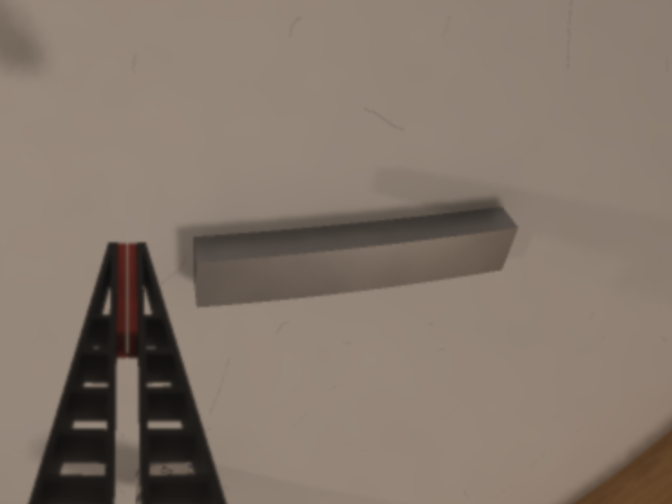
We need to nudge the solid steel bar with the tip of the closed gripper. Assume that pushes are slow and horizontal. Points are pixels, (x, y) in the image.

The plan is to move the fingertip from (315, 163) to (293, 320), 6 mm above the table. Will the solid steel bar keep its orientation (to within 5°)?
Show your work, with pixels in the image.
In the image, it goes mostly down.
The center of mass is at (363, 256).
The push's line passes left of the center of mass.
Pushing down, left of the center of mass, turns it counterclockwise.
Answer: No.
